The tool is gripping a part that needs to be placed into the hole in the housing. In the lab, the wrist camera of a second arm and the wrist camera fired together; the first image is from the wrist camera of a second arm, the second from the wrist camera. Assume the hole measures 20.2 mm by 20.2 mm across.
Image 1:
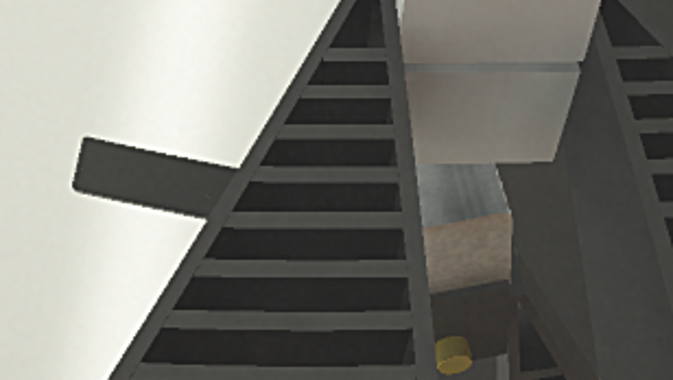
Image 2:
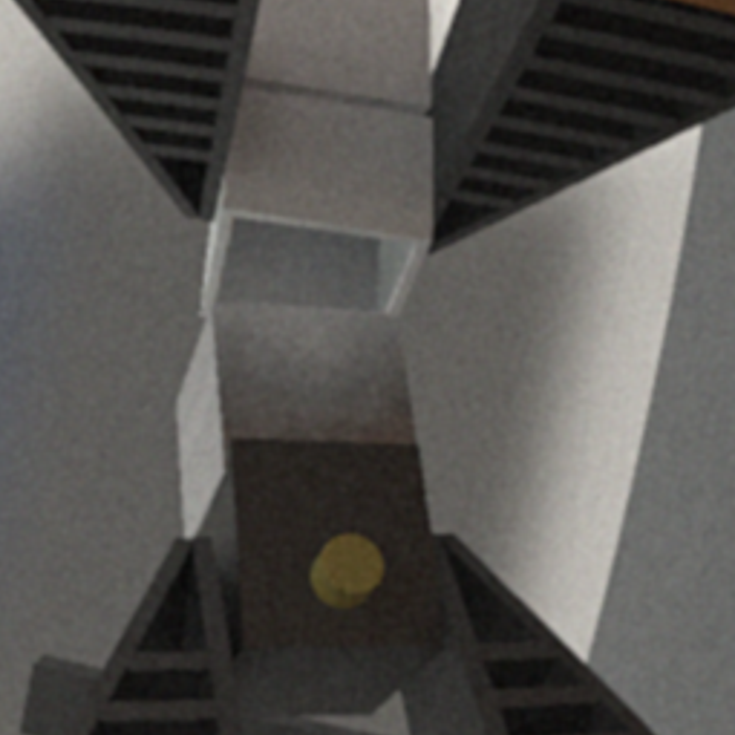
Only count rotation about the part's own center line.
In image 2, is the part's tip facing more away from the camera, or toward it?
away
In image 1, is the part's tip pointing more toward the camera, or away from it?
toward
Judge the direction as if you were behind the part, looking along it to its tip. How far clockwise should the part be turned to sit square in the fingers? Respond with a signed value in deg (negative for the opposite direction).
-5
